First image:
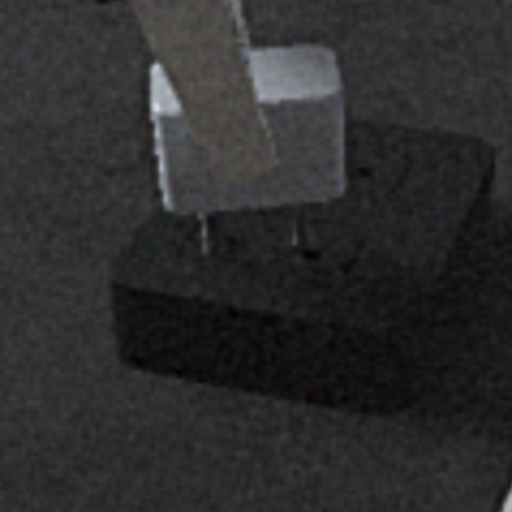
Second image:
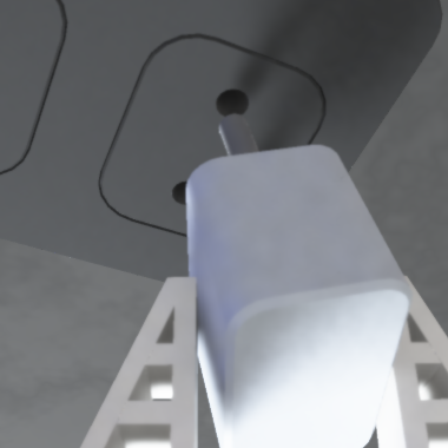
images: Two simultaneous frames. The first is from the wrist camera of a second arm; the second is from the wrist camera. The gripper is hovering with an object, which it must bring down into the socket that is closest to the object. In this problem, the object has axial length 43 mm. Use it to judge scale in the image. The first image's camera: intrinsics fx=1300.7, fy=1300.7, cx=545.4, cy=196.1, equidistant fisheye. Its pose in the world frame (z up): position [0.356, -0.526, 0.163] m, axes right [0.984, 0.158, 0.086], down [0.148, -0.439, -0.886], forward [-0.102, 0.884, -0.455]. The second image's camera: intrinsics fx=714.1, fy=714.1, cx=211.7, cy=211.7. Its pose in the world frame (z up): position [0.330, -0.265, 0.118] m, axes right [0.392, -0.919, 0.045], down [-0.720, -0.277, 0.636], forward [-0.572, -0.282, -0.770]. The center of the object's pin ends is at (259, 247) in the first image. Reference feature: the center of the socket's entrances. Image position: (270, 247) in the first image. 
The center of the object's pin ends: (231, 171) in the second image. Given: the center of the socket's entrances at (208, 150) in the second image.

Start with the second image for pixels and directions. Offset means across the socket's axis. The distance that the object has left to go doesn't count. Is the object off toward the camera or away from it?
away
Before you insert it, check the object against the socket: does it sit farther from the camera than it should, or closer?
Farther
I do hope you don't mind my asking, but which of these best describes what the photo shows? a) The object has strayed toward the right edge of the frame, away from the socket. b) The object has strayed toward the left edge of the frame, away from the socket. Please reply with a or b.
a
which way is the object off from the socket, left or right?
right
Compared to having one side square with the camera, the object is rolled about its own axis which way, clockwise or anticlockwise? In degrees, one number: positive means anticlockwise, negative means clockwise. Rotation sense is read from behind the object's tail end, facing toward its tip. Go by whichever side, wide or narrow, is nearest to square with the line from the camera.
-16
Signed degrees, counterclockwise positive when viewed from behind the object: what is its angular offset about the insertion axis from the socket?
+24
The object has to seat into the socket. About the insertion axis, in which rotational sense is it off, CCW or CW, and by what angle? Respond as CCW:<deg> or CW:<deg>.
CCW:24
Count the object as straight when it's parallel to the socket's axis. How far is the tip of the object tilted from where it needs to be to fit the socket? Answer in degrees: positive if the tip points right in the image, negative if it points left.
-9°
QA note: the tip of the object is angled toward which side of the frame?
Left
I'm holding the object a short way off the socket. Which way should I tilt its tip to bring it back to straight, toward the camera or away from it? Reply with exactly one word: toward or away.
away
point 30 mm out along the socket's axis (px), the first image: (269, 121)
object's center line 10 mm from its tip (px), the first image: (256, 210)
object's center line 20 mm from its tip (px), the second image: (262, 258)
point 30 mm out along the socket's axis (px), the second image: (218, 280)
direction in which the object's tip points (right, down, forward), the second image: [-0.21, -0.67, 0.72]
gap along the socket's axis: 2 mm
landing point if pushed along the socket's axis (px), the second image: (230, 162)
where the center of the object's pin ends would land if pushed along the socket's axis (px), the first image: (259, 256)
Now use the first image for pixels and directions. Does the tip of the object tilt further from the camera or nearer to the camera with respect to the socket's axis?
further
